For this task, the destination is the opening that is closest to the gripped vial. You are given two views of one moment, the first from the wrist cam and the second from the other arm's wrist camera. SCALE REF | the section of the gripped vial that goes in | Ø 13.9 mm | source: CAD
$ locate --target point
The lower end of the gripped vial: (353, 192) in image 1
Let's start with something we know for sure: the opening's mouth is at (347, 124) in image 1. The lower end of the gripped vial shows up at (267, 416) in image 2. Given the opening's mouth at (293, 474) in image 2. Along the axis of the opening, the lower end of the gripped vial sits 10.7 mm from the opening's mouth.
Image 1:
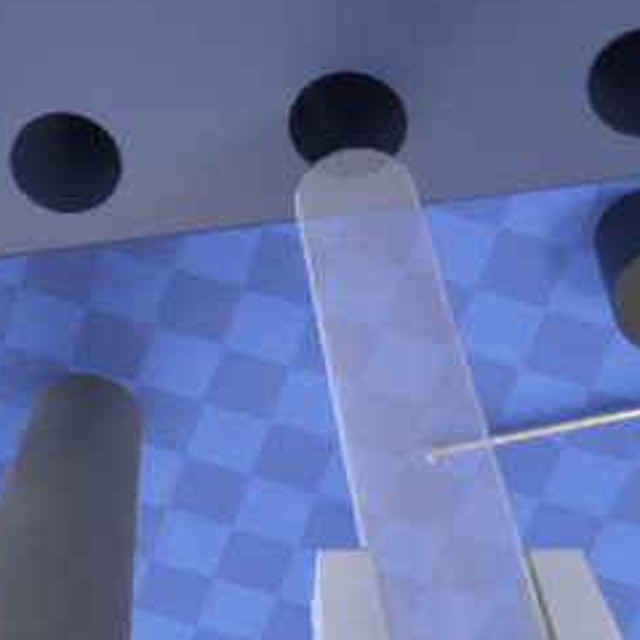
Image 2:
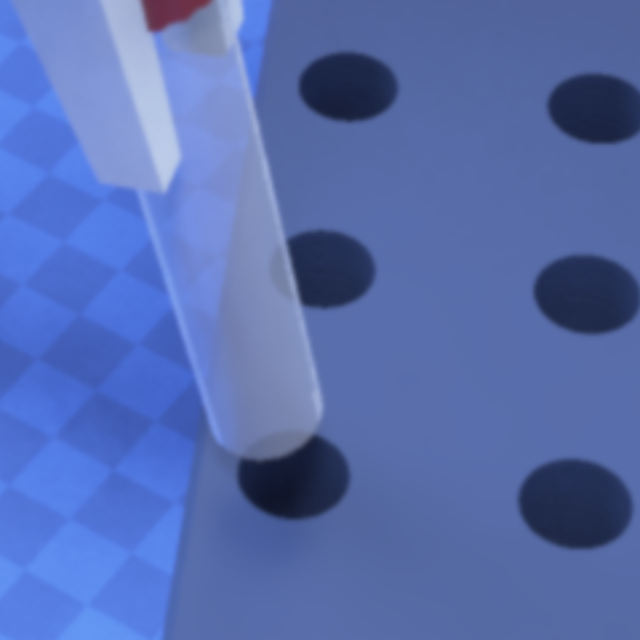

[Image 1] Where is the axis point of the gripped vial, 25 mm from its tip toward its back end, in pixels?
(389, 338)

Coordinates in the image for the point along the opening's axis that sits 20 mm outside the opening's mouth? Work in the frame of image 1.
(349, 204)

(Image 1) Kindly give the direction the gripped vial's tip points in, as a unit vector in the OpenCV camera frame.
[-0.01, -0.52, 0.86]

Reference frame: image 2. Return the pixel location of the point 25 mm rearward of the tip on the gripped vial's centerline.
(232, 288)

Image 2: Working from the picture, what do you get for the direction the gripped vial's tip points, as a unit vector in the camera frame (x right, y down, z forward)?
[0.20, 0.43, 0.88]

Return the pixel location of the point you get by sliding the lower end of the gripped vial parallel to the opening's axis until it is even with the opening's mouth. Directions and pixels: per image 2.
(265, 471)

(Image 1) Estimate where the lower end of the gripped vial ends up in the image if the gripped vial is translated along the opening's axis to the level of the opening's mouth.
(352, 151)

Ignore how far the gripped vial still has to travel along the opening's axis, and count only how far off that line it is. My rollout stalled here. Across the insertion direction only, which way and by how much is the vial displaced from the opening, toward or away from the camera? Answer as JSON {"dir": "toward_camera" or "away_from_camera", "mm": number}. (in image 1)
{"dir": "away_from_camera", "mm": 3.6}

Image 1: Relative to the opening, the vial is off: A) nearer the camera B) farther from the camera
B

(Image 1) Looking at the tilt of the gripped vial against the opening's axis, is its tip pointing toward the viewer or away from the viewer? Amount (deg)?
9° toward

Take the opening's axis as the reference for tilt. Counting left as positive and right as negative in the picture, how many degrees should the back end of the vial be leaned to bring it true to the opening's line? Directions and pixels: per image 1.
7°

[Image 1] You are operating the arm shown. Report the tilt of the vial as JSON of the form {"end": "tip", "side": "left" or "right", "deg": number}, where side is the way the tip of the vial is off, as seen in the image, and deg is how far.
{"end": "tip", "side": "left", "deg": 7}
